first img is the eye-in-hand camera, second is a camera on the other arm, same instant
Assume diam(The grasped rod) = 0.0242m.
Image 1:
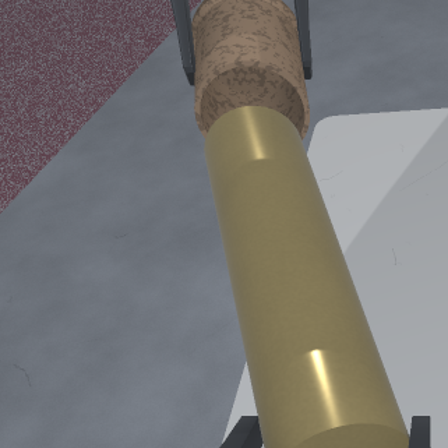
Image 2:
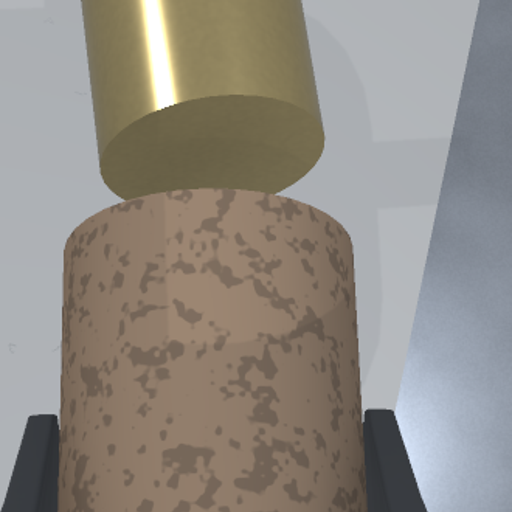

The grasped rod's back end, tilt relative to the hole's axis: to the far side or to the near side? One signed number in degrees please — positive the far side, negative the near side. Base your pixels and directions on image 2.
-1

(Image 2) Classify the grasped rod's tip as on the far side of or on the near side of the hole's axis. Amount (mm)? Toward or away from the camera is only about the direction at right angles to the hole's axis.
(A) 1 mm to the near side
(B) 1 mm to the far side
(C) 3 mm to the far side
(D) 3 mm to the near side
C

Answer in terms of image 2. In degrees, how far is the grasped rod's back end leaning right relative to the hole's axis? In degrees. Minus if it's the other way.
-6

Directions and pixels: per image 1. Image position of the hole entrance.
(253, 114)

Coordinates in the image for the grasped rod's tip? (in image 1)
(254, 150)

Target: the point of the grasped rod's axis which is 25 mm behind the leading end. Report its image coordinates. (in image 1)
(270, 207)

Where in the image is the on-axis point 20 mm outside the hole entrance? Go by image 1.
(256, 157)

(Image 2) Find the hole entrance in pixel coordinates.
(208, 259)

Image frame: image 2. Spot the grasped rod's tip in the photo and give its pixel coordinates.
(212, 159)

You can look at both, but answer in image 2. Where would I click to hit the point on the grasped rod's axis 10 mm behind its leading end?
(201, 77)

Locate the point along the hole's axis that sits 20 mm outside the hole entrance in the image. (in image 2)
(205, 86)

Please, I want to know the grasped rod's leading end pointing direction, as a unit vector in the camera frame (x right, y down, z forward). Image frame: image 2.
[0.13, 0.97, -0.23]

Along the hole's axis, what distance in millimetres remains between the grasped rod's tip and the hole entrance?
13 mm

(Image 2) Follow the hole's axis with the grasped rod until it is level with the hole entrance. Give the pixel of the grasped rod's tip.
(214, 270)

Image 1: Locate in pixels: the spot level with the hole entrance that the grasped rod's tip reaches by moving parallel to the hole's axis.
(252, 123)

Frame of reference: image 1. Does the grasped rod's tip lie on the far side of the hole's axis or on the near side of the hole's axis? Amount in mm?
3 mm to the far side

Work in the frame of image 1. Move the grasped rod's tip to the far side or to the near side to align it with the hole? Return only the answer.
near side
